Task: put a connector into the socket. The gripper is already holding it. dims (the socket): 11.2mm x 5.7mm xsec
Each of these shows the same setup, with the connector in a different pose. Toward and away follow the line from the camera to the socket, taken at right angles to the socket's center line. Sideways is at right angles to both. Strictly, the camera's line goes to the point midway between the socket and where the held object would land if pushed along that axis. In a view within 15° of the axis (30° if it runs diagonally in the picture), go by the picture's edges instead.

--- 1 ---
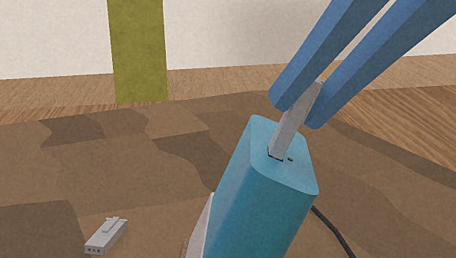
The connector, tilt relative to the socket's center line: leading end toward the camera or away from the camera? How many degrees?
0°

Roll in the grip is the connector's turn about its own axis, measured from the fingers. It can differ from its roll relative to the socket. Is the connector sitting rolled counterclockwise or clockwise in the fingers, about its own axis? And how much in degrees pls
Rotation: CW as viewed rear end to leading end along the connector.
clockwise, 26°

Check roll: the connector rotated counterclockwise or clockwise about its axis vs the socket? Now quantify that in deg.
0°
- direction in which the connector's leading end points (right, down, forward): [-0.36, 0.86, 0.36]

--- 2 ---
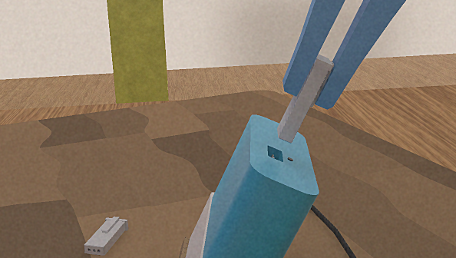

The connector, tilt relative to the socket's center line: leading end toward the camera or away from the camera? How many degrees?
0°

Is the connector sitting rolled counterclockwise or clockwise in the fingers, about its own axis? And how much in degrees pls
0°

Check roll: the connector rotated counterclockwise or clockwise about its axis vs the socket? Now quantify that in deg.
0°

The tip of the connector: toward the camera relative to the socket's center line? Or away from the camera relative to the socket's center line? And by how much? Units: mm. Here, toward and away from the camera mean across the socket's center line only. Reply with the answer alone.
0.0 mm
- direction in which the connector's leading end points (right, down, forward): [-0.36, 0.86, 0.36]

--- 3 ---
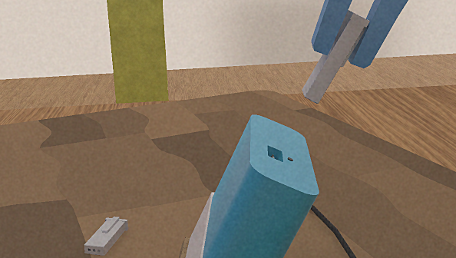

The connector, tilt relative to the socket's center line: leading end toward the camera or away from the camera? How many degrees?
toward, 2°

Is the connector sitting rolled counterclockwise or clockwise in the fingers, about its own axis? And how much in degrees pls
0°

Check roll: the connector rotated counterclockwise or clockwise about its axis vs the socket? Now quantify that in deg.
0°

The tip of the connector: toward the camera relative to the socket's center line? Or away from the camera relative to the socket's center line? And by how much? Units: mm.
toward, 4.7 mm
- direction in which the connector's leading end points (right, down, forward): [-0.43, 0.84, 0.34]

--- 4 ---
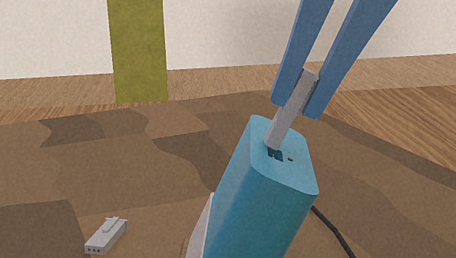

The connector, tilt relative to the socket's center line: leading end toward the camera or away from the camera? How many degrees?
toward, 5°

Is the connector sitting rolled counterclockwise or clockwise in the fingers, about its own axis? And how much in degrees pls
0°

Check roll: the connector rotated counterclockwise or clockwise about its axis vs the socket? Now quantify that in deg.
0°

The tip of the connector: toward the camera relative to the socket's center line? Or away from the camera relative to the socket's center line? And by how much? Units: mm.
away, 5.0 mm
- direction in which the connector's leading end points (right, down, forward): [-0.41, 0.86, 0.28]

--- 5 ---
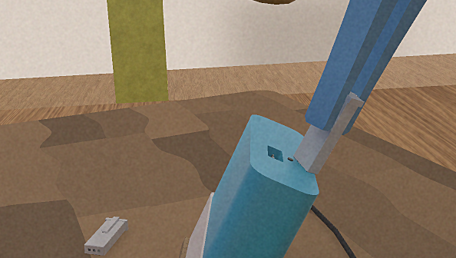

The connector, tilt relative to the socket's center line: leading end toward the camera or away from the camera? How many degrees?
away, 1°

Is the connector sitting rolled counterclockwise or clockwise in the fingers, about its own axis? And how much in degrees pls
clockwise, 23°

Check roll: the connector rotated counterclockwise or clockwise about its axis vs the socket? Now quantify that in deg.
counterclockwise, 28°
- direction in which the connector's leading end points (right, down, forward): [-0.39, 0.84, 0.39]

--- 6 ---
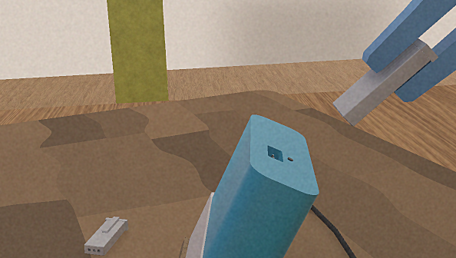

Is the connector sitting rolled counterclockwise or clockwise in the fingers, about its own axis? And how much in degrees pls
counterclockwise, 13°

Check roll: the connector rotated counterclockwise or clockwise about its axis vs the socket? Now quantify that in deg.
counterclockwise, 13°

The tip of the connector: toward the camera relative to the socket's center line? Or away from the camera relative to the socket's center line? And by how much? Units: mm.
toward, 20.0 mm
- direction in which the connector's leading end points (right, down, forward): [-0.68, 0.66, 0.30]
